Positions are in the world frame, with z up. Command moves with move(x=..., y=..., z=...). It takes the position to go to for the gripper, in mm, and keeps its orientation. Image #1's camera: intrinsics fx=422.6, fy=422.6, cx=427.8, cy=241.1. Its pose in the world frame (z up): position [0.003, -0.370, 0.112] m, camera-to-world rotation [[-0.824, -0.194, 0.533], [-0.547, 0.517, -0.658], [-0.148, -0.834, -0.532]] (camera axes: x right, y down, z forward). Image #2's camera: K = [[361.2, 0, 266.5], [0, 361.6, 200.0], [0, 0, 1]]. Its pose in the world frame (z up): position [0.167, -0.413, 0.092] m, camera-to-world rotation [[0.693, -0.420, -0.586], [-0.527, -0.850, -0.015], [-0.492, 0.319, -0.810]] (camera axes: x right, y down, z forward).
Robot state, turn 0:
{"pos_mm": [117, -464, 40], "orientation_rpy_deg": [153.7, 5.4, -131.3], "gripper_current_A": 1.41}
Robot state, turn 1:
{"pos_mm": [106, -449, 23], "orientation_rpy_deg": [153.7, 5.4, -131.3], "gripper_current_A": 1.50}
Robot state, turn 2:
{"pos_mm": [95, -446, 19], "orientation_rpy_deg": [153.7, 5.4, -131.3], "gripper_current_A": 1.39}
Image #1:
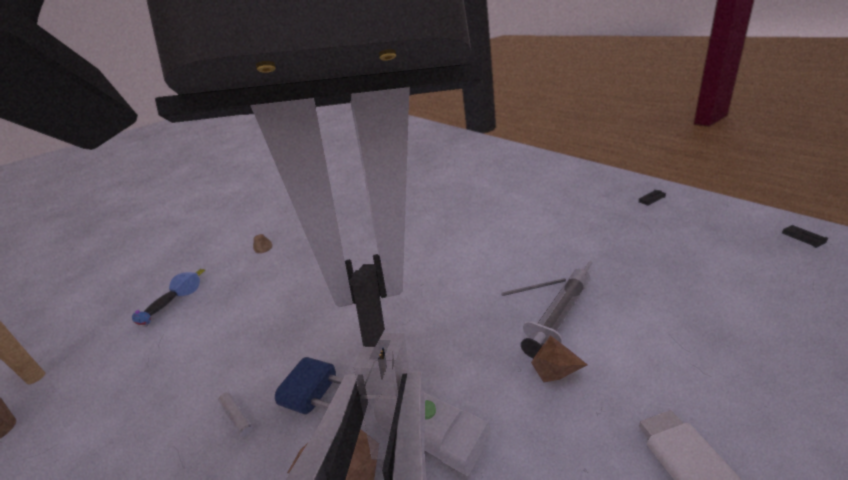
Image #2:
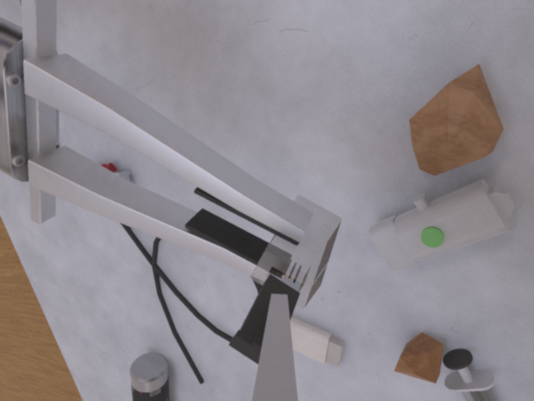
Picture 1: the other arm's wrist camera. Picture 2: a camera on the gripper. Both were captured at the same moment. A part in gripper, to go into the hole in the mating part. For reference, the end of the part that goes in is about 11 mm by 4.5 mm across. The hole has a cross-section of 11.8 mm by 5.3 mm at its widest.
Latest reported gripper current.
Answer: 1.39 A

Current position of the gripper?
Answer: [95, -446, 19]
